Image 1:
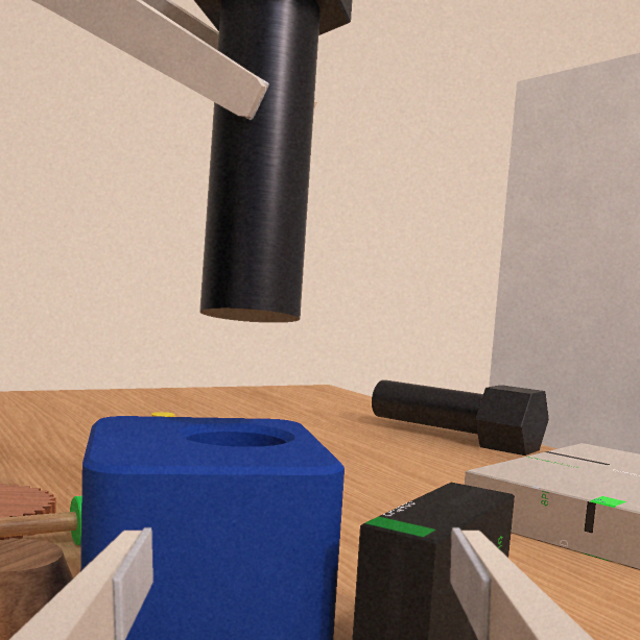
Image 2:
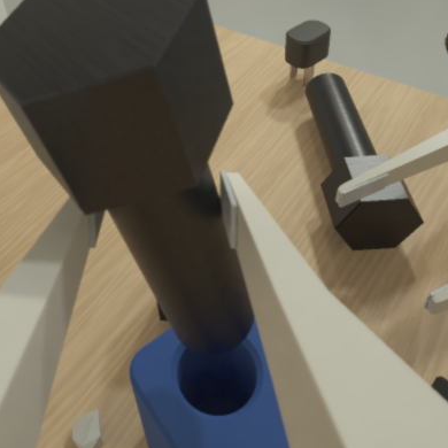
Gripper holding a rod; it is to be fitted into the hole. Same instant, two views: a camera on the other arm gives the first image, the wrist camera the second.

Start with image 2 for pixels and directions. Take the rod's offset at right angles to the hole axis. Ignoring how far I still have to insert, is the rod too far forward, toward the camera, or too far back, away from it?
It's too far back.
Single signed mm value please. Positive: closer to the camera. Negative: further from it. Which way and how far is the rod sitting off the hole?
-2.4
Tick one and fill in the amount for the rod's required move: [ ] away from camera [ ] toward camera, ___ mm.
Toward camera, 2.4 mm
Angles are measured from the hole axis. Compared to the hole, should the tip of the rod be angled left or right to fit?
Left.
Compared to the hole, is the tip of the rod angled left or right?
Right.
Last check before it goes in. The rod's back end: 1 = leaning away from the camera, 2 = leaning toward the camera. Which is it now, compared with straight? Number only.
2
